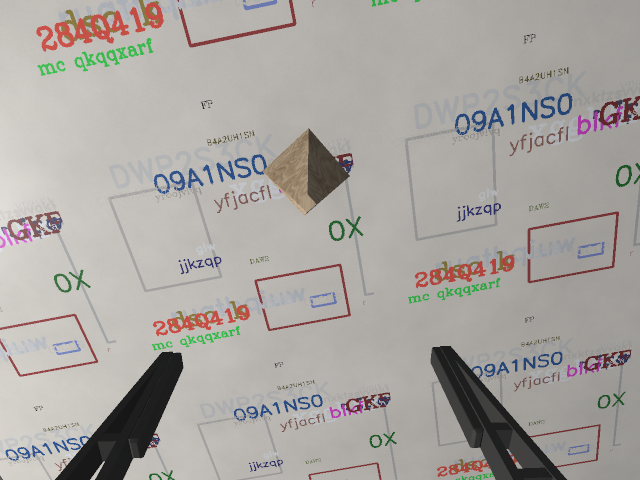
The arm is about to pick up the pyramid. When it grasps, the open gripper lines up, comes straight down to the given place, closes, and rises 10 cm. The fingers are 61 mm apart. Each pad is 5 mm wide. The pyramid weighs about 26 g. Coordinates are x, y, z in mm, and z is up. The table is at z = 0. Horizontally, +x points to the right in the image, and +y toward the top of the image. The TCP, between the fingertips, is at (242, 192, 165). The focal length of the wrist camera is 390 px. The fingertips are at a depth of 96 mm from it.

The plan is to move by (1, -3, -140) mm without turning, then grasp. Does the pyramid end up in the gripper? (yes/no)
no
